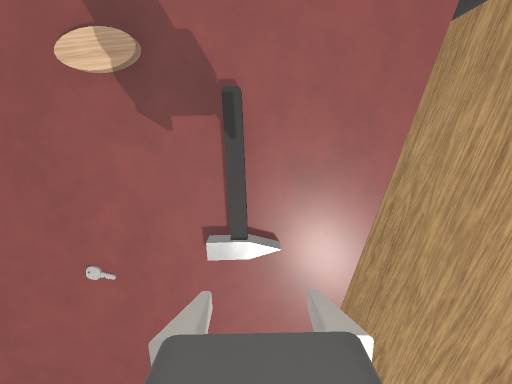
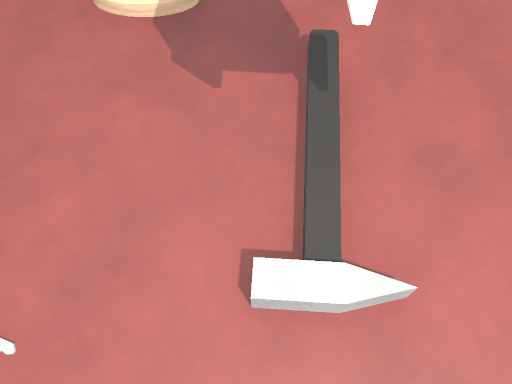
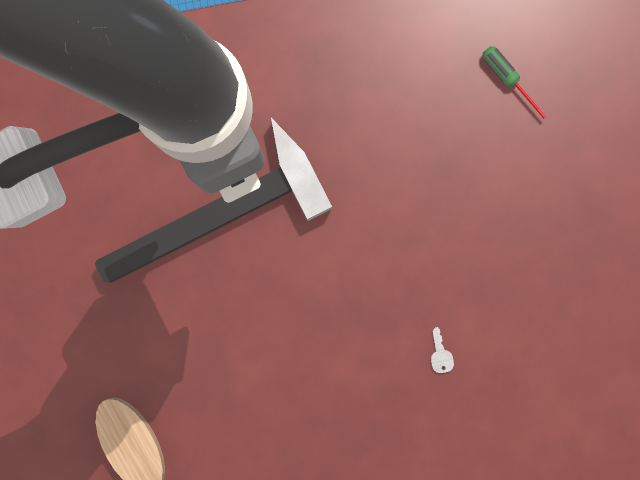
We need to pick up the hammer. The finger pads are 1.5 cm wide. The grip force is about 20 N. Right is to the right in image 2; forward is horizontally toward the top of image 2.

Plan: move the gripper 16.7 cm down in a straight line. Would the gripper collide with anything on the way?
No
